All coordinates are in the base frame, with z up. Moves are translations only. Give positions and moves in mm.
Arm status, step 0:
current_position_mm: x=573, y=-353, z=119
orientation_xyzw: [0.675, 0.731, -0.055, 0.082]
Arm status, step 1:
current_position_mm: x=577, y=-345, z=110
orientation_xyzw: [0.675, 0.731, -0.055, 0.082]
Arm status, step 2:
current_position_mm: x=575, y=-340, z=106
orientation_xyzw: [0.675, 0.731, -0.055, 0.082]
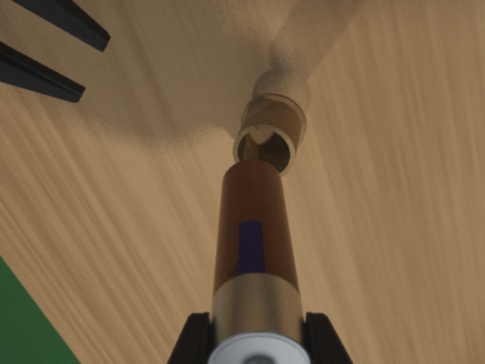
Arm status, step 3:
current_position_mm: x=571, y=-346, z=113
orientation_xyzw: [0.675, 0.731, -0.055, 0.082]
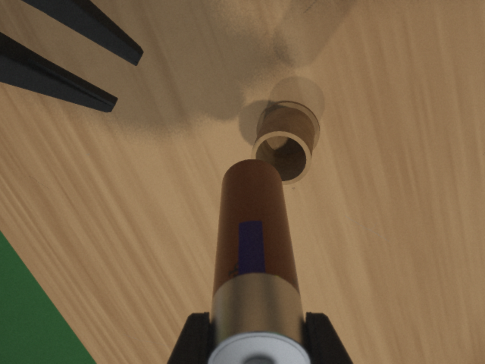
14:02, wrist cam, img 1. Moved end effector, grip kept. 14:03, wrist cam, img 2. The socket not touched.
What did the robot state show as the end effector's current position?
x=571, y=-346, z=113
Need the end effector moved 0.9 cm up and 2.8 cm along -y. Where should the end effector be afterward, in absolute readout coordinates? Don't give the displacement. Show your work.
Now at x=571, y=-346, z=113
Move by x=0, y=-28, z=9
x: 571 + 0 = 571
y: -346 - 28 = -374
z: 113 + 9 = 122
Final answer: x=571, y=-374, z=122
